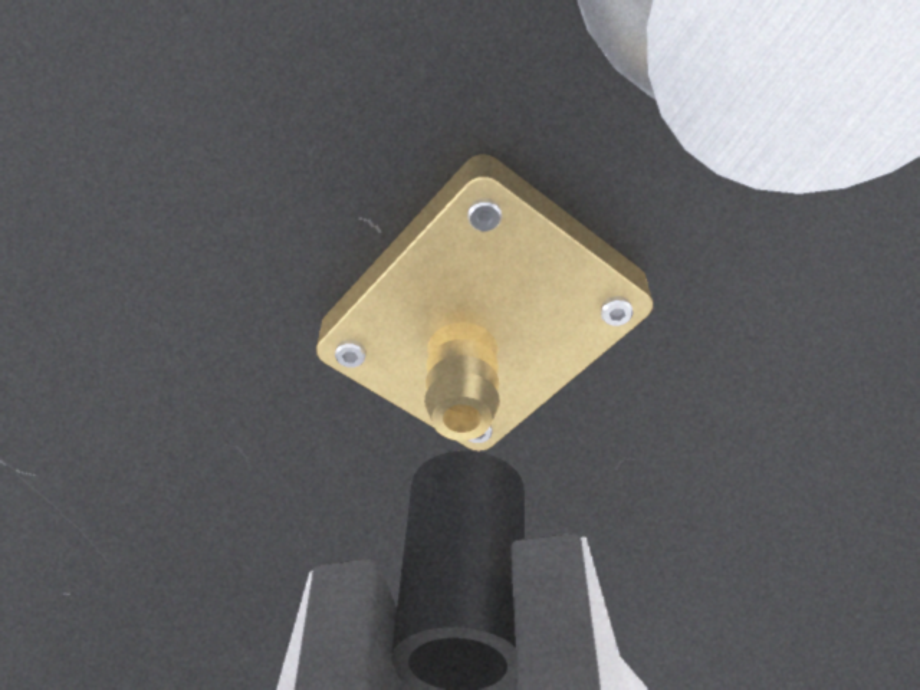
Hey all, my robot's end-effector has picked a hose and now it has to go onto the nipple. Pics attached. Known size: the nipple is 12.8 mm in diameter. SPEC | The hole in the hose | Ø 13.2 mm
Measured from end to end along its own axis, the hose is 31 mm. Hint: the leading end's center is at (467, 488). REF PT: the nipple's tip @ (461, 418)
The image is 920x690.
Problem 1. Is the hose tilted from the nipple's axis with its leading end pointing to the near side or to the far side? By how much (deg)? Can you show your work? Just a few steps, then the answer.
Leading end at (467, 488)
30 mm back along its center line: (458, 660)
If it were straight, that would be at (467, 656)
The difference has a component of 3.7 px to the far side
At about 4.24 px/mm, that's 3.7 / 4.24 = 0.9 mm
Its tail end leans asin(0.9 / 30) = 2° that way, so its leading end points to the near side
Final answer: 2 degrees to the near side
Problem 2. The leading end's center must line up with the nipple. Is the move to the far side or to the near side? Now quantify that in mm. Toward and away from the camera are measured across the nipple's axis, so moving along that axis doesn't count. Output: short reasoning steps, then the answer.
Leading end at (467, 488), nipple at (461, 418)
Gap along the axis ≈ 11.9 mm
Pushed straight on, it lands at (467, 435)
Its miss has a component of 16.7 px to the far side
Scale that way ≈ 4.32 px/mm
Offset = 16.7 / 4.32 = 3.9 mm
Final answer: 3.9 mm to the near side
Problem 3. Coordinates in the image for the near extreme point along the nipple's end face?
(462, 396)
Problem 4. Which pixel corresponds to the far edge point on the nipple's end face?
(461, 440)
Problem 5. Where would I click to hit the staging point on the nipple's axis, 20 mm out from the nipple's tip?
(461, 511)
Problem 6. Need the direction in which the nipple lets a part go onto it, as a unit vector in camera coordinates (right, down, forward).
[0.01, -0.63, 0.78]
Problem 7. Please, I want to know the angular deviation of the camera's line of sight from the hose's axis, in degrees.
49
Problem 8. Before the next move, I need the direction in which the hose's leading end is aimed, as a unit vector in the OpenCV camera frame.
[0.05, -0.65, 0.76]
